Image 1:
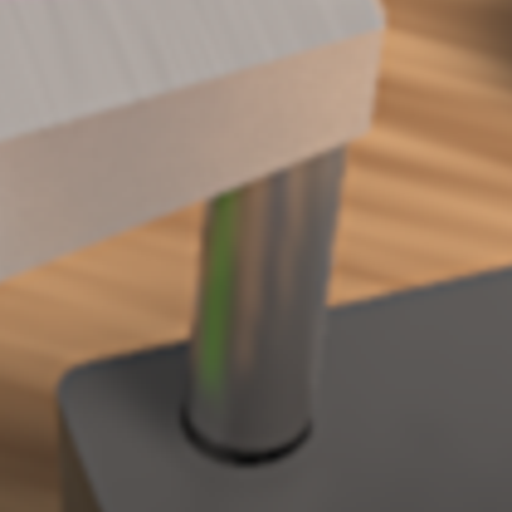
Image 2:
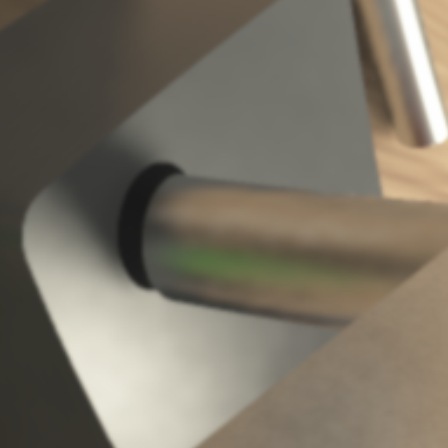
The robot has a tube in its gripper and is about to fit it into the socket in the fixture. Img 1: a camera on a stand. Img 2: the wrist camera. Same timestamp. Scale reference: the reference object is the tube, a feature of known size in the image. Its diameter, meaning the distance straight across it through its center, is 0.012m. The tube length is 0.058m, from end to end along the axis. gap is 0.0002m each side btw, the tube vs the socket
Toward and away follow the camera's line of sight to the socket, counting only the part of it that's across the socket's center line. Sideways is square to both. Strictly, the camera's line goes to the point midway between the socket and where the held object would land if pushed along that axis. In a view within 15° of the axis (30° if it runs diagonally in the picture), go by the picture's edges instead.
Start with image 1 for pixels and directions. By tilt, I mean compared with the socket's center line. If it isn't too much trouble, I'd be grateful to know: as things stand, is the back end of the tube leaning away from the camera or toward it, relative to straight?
Away
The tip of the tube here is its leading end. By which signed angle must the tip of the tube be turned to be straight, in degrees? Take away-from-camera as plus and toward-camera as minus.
+3°
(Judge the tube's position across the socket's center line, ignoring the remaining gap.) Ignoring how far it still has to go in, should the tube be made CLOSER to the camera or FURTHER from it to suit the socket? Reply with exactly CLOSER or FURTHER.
FURTHER
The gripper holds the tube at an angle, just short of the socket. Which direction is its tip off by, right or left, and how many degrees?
Left, 4 degrees
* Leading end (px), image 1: (248, 404)
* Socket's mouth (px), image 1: (246, 417)
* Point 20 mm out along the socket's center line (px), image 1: (249, 259)
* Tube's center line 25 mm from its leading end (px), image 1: (273, 193)
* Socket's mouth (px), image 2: (159, 226)
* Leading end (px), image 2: (179, 238)
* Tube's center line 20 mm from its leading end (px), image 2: (364, 264)
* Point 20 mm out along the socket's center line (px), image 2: (331, 267)
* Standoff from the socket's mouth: 0.0025 m
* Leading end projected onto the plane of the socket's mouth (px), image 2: (160, 233)
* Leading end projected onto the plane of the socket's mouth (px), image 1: (247, 423)
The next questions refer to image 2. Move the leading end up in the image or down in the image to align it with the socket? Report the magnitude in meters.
Up, 0.0006 m
